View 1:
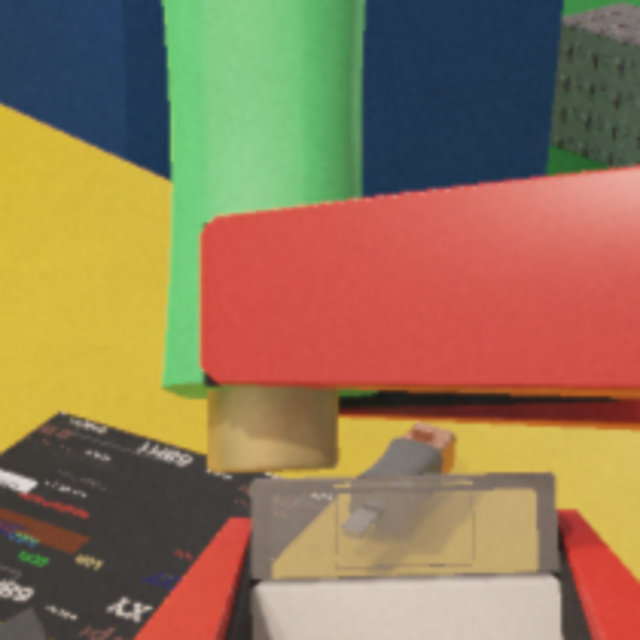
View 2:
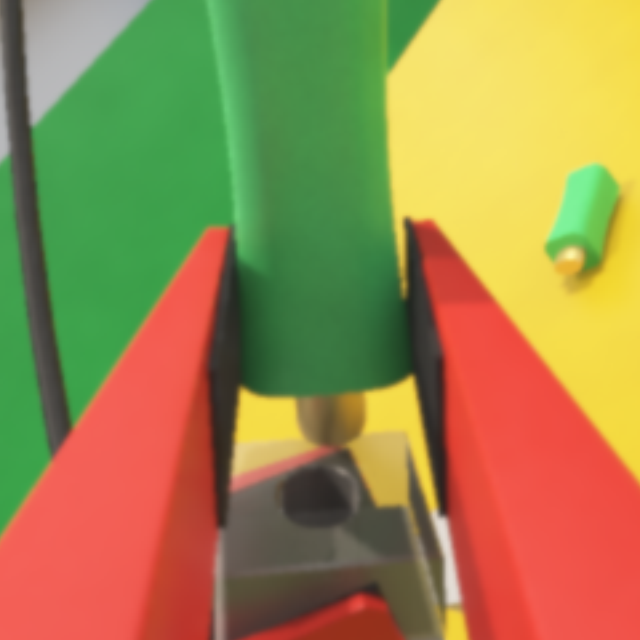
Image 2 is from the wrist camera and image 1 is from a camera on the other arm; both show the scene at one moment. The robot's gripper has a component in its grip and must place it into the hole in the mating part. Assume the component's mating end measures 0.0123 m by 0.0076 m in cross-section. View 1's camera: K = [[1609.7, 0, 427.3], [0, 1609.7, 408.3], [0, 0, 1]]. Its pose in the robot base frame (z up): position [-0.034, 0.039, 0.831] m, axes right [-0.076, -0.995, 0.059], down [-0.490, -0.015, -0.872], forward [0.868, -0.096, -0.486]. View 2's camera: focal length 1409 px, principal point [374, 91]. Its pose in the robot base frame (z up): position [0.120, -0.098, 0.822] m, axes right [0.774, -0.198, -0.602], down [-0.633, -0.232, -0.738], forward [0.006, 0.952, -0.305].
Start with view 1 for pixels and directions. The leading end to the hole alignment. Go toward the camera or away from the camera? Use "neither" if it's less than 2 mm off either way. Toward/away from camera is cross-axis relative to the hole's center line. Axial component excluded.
Toward

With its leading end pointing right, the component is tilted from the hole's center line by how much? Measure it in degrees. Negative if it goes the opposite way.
0

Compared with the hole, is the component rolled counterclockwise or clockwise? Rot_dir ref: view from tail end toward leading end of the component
Clockwise

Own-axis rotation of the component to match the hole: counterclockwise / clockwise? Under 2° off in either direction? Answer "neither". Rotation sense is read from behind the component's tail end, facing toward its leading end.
Counterclockwise

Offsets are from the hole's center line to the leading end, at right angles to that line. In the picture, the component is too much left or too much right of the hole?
Too much left

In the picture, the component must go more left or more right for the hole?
More right

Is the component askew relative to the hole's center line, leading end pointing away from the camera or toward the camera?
Away

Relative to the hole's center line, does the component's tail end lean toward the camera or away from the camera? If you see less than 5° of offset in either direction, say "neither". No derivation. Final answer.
neither
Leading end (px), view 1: [273, 470]
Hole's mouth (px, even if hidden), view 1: [403, 484]
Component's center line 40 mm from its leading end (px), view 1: [266, 50]
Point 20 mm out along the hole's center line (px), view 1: [398, 269]
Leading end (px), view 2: [332, 422]
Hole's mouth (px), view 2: [318, 494]
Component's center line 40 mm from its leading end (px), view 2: [303, 57]
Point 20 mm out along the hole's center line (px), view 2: [309, 303]
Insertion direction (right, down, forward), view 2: [0.03, 0.98, 0.21]
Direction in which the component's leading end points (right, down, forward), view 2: [0.07, 0.97, 0.22]
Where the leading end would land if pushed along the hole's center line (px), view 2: [332, 437]
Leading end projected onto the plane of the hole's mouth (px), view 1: [273, 489]

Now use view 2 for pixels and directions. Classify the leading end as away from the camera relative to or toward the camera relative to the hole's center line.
Away
